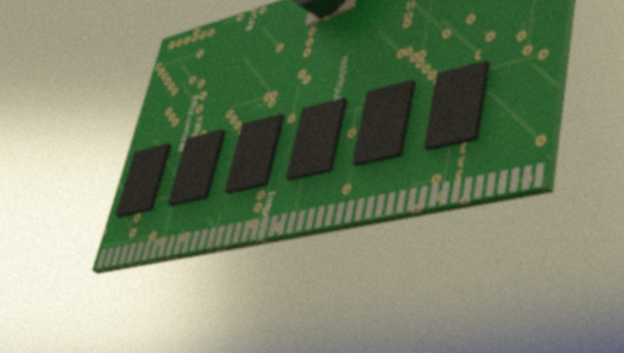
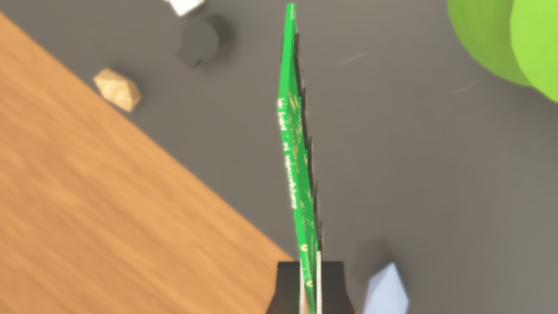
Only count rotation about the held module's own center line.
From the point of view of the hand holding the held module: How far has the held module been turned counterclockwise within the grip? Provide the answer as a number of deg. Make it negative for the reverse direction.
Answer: +6
